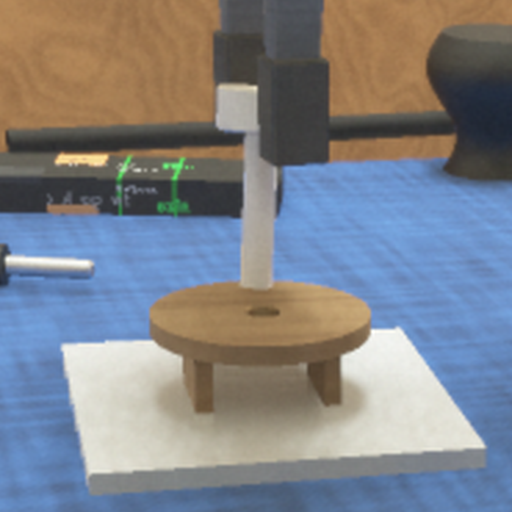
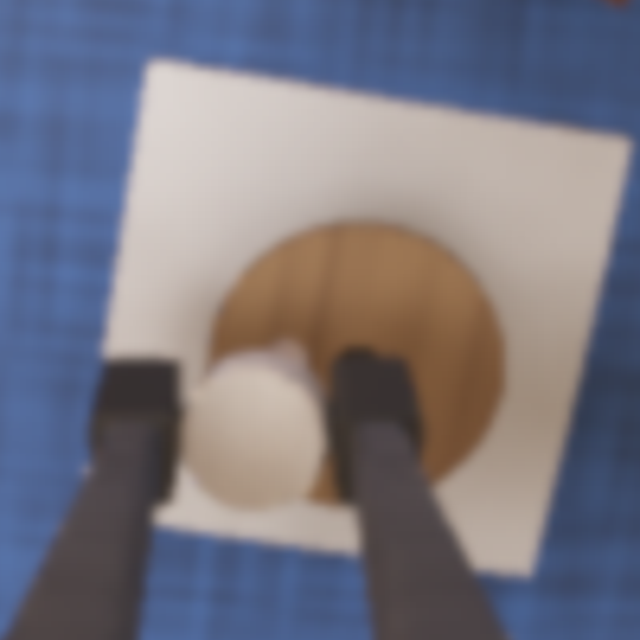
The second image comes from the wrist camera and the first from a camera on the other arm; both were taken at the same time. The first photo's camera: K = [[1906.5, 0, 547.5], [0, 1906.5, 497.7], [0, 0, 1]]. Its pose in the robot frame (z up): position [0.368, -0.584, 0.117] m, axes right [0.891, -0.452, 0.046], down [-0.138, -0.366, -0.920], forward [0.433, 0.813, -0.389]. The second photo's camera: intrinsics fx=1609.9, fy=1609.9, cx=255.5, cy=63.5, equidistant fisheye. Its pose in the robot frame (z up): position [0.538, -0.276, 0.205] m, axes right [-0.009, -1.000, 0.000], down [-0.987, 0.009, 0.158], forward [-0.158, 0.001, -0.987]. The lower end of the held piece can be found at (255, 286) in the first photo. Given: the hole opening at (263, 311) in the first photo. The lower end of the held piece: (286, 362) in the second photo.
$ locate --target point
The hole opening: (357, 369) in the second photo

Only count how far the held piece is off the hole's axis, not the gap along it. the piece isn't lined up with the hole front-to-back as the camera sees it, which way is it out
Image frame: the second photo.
forward, toward the camera
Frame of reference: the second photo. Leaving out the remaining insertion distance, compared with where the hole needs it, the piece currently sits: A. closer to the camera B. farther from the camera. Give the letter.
A
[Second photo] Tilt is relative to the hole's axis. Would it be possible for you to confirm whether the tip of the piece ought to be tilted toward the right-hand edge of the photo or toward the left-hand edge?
It ought to be tilted toward the left-hand edge.
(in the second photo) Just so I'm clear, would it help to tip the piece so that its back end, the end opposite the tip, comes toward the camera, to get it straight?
No
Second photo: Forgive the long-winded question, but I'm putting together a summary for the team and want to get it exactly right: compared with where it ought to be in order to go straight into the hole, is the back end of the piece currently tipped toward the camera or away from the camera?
Toward
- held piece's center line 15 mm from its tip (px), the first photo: (259, 199)
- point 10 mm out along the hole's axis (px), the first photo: (262, 254)
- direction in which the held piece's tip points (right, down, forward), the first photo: [-0.08, 0.97, 0.24]
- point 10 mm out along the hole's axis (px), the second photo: (362, 398)
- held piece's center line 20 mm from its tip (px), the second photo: (267, 405)
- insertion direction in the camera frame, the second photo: [0.00, -0.16, 0.99]
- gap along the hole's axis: 2 mm
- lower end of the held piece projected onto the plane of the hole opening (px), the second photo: (285, 357)
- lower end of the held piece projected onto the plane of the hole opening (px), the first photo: (256, 295)
